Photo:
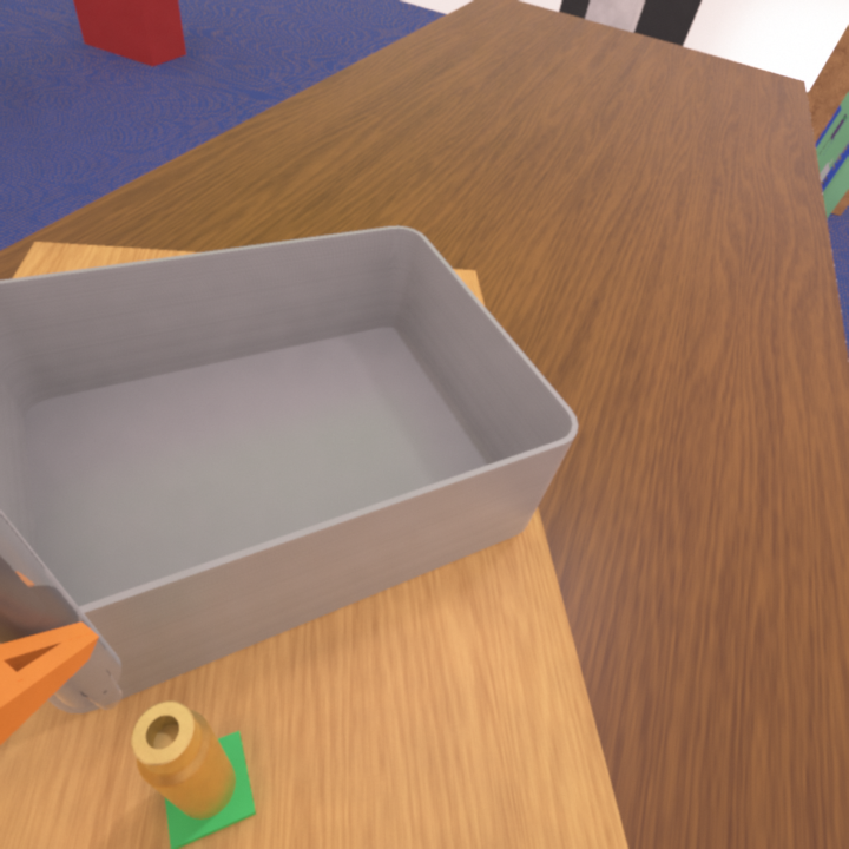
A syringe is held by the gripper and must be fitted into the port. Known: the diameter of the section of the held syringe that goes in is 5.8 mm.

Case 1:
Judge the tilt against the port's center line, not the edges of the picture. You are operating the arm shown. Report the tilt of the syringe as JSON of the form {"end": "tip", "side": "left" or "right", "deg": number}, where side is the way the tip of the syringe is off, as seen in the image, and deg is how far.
{"end": "tip", "side": "right", "deg": 4}

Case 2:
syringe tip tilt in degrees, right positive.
4

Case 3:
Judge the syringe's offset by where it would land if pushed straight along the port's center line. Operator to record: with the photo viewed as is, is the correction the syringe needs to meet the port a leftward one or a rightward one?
Rightward

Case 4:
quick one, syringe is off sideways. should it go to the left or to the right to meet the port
to the right

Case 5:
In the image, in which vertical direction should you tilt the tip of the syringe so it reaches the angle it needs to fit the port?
Up

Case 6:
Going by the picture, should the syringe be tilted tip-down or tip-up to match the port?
tip-up

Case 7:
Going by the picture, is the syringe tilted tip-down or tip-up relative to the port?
tip-down
